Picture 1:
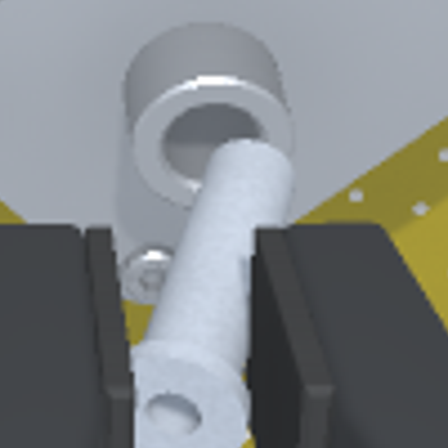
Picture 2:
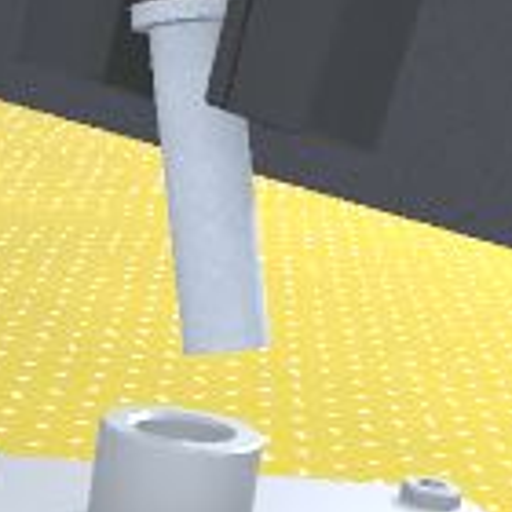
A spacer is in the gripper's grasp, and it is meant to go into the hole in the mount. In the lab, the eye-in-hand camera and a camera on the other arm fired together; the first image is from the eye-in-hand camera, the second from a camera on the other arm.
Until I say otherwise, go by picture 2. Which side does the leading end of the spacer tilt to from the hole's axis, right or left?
right
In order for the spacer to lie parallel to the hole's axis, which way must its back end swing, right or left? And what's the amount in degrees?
14° right
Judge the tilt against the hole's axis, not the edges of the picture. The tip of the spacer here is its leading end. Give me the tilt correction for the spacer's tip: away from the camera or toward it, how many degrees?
Away from the camera, 11°
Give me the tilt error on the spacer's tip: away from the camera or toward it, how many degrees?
Toward the camera, 11°
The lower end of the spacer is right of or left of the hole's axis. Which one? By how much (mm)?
3.2 mm right
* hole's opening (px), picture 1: (212,147)
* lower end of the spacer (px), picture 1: (250,177)
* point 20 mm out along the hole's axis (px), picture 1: (239,287)
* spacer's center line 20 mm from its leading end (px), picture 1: (206,314)
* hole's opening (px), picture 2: (182,426)
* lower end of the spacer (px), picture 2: (227,351)
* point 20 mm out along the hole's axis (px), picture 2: (211,217)
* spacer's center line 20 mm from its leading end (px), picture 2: (204,136)
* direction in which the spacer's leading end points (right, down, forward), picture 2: [0.10, 0.99, 0.09]
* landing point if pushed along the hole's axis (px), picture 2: (216,429)
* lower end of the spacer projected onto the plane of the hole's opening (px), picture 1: (239,128)
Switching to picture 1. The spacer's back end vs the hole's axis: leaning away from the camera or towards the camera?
towards
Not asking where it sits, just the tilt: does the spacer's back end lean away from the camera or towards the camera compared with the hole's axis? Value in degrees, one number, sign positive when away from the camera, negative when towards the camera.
-6
